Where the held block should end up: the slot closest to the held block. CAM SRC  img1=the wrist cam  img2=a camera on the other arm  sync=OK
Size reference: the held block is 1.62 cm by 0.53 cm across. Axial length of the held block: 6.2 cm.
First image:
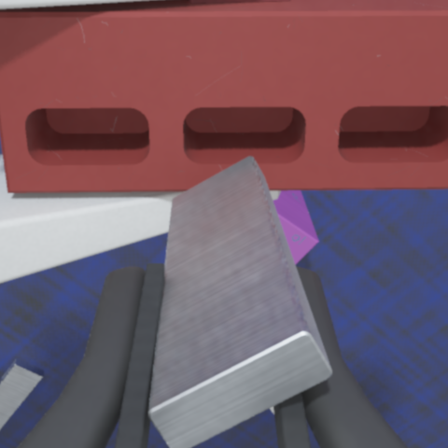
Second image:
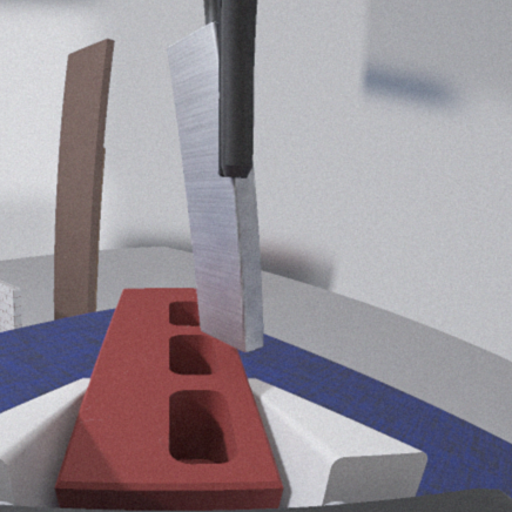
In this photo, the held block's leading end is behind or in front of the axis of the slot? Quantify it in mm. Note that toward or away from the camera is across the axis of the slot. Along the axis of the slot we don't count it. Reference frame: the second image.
In front, 3.9 mm
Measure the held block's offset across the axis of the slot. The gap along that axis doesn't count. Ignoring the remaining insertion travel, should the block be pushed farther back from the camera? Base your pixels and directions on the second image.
Yes.
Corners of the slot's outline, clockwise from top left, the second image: [168, 334], [211, 334], [220, 375], [168, 375]
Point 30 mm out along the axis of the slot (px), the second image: [195, 219]
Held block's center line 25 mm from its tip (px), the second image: [221, 219]
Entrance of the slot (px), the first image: [244, 135]
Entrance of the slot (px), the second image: [192, 352]
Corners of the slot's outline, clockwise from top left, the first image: [182, 107], [307, 106], [303, 163], [183, 164]
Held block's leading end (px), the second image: [230, 337]
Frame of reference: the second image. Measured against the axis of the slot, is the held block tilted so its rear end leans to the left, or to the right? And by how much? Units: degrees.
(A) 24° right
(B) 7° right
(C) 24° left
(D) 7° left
D
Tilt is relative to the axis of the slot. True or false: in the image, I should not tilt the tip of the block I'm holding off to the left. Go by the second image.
False
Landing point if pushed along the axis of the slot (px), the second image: [228, 362]
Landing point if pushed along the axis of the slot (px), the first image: [217, 176]
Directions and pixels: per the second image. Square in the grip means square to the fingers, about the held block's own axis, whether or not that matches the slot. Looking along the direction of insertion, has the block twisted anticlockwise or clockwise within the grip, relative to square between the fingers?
anticlockwise
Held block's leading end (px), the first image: [218, 189]
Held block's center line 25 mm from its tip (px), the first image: [223, 241]
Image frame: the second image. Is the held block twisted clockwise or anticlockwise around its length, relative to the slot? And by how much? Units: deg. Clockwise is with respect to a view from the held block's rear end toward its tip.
Anticlockwise, 29°
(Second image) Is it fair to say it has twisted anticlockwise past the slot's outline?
Yes
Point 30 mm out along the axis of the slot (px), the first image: [258, 209]
